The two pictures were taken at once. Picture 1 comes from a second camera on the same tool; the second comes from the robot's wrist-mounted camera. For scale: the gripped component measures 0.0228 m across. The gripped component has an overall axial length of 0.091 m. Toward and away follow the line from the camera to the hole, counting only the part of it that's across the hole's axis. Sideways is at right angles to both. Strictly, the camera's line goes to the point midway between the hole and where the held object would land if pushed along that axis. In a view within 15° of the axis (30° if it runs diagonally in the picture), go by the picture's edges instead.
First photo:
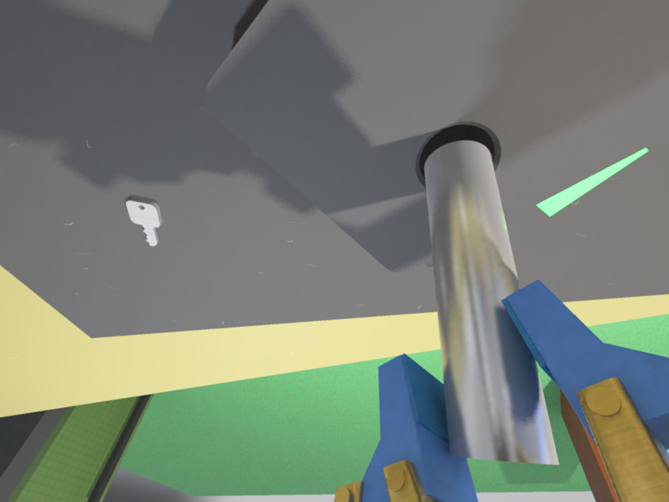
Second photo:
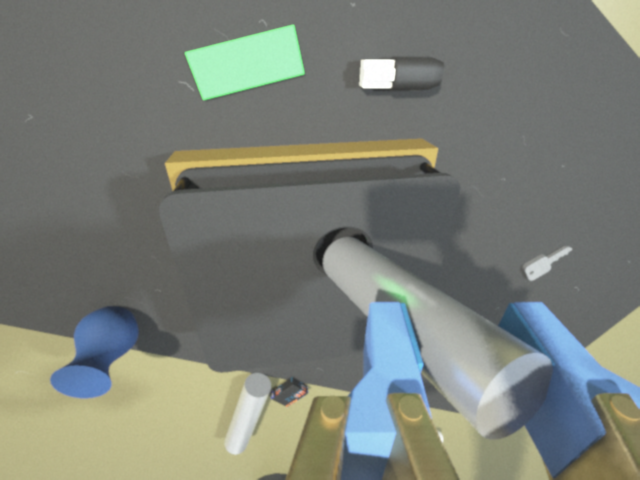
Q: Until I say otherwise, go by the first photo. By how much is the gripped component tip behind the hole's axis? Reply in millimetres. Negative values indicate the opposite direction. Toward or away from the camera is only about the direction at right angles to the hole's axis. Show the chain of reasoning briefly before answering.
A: The first photo: tip at [456, 164], hole at [457, 161]
The second photo: tip at [345, 259], hole at [343, 253]
Let g be the gap along the axis, d the offset away from the first photo's camera, and s the offset to the right in the first photo
s ≈ -0.4 mm
In the first photo it looks 0.9 mm out along the axis: 0.51 g + 0.86 d = 0.9
In the second photo it looks 3.3 mm out along the axis: 0.6 g - 0.67 d - 0.43 s = 3.3
Solving: g = 3.8 mm, d = -1.2 mm
So: -1.2

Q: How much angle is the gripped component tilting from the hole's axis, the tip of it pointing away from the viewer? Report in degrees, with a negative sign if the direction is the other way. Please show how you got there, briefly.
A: Tip at [456, 164]
50 mm back along its center line: [476, 293]
If it were straight, that would be at [492, 260]
The difference has a component of 34.2 px away from the viewer
At about 2.45 px/mm, that's 34.2 / 2.45 = 14.0 mm
Its tail end leans asin(14.0 / 50) = 16° that way, so its tip points toward the viewer
So: -16

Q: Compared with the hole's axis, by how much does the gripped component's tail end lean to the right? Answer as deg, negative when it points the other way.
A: -8

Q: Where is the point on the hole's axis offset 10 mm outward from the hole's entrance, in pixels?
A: [462, 175]

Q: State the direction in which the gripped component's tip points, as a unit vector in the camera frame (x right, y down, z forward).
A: [0.06, -0.87, 0.48]

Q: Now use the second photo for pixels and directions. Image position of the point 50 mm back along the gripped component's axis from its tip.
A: [405, 308]

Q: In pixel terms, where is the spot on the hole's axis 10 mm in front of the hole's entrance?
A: [347, 265]

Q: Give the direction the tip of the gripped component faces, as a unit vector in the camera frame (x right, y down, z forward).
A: [-0.35, -0.28, 0.90]

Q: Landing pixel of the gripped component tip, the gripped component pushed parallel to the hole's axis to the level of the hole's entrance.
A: [343, 255]

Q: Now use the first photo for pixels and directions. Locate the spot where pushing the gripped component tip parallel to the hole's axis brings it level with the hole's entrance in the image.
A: [454, 159]
